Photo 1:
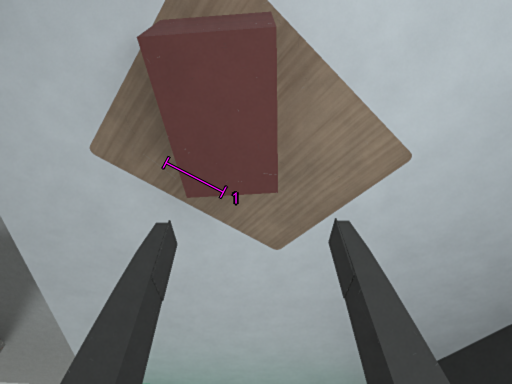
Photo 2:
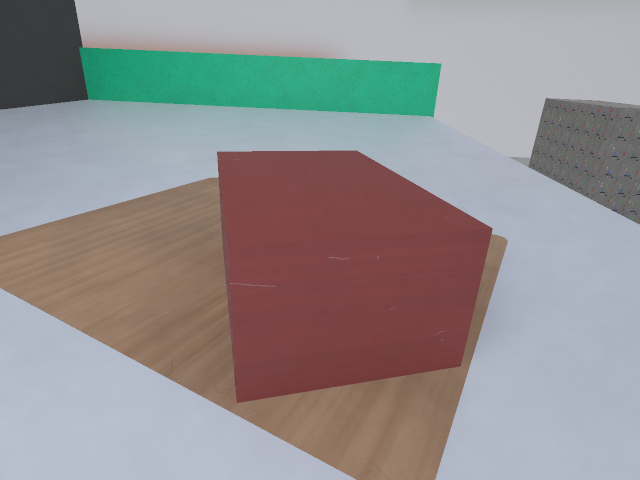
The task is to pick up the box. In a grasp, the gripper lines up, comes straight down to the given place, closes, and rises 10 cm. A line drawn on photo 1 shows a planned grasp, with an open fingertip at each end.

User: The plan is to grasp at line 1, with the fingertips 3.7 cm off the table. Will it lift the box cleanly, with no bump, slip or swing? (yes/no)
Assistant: no
